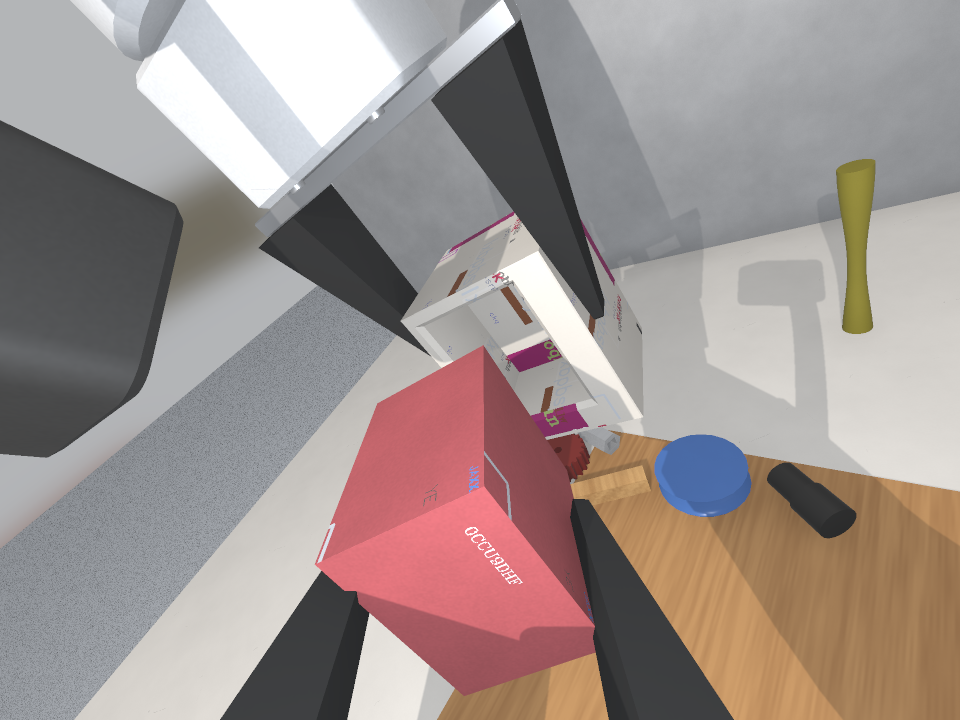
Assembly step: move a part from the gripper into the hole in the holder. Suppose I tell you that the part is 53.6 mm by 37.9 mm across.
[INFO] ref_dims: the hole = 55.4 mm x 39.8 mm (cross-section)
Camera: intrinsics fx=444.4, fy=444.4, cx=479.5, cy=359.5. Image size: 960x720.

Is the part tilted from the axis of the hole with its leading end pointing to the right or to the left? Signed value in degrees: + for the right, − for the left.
-11
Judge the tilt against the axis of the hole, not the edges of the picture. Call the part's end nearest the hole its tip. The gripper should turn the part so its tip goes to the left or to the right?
So the tip goes to the right.
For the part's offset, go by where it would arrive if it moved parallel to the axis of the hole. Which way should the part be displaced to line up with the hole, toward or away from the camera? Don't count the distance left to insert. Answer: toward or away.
toward
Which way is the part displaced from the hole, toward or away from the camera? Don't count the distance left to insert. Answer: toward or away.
away
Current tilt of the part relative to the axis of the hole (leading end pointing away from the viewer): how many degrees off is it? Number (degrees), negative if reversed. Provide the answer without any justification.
18
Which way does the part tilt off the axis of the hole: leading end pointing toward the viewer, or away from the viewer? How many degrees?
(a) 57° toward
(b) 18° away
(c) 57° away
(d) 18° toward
b
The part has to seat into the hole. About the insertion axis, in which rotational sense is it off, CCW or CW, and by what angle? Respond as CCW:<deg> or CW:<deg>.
CW:3
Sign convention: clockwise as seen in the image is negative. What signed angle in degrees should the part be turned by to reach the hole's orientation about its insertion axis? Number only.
3
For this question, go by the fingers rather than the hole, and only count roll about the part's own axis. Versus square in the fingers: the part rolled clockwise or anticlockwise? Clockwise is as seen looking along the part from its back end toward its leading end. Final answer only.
anticlockwise
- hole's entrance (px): (507, 366)
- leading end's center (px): (475, 438)
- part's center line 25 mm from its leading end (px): (474, 494)
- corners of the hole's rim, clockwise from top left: (421, 329), (510, 287), (591, 402), (504, 426)
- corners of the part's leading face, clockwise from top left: (377, 403), (483, 345), (566, 470), (469, 513)
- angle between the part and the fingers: 0°
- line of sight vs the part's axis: 37°
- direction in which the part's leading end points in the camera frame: [0.00, -0.45, 0.89]
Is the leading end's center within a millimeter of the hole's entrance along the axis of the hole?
no
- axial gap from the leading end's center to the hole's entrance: 33.4 mm
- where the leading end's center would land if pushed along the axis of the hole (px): (499, 369)
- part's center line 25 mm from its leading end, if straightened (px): (452, 507)
